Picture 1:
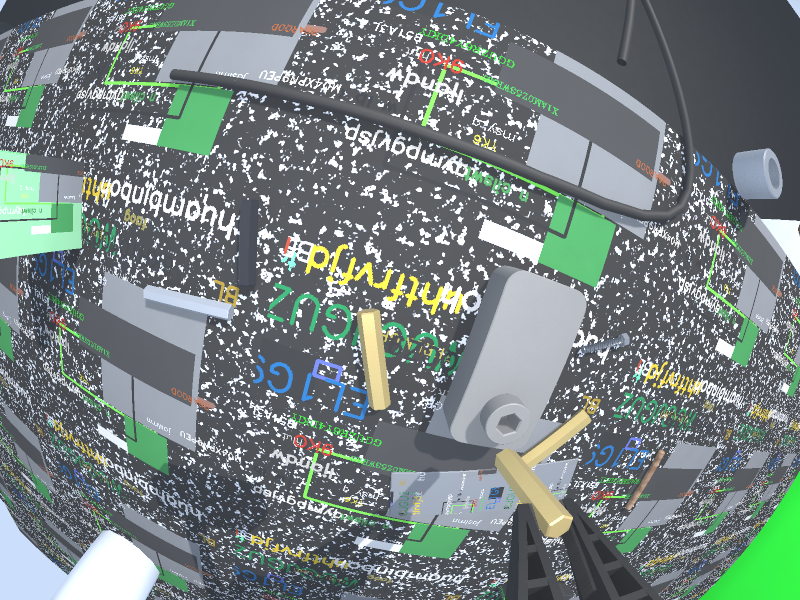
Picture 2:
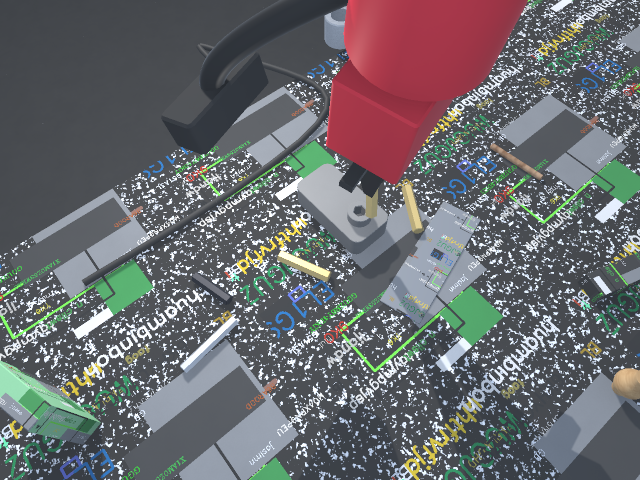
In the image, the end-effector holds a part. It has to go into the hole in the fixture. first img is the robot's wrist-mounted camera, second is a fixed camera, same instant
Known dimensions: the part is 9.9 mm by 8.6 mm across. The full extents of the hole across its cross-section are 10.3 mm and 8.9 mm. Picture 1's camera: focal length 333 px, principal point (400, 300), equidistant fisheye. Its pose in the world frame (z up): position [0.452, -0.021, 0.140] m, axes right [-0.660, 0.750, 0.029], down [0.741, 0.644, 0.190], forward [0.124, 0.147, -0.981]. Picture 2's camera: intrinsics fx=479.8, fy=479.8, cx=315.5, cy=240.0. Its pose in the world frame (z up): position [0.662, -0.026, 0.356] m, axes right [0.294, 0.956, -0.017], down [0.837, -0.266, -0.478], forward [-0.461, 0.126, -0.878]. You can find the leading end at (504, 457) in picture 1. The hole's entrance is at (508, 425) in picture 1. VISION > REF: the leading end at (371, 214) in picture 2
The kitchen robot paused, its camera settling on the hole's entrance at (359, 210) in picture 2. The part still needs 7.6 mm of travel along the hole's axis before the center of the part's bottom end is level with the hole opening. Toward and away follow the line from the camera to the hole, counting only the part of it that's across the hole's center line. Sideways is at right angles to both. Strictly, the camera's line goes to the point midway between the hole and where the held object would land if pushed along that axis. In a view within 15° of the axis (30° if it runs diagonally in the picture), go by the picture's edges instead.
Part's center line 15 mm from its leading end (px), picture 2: (371, 201)
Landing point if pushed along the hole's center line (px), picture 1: (499, 447)
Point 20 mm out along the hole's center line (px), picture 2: (361, 196)
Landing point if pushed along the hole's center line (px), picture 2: (370, 219)
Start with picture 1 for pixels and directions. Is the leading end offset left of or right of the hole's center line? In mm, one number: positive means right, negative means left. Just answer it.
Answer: -8
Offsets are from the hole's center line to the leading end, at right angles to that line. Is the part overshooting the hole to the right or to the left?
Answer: left
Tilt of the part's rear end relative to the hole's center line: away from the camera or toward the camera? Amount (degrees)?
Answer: Toward, 3°
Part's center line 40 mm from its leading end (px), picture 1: (552, 518)
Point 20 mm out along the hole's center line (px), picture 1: (525, 453)
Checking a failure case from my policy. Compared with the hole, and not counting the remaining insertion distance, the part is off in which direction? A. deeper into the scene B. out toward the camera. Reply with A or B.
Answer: A
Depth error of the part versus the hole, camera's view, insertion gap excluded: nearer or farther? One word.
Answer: farther
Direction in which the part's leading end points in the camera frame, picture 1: [-0.11, -0.08, 0.99]
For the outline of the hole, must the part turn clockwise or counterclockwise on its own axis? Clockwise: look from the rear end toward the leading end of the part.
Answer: Clockwise
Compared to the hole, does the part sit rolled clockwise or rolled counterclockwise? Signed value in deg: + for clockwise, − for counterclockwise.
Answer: -16
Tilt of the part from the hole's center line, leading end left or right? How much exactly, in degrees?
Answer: Left, 7°
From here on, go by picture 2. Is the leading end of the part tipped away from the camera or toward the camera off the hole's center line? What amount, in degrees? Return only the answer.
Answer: Toward, 7°
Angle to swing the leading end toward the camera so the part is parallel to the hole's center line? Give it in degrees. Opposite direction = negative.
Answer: -7
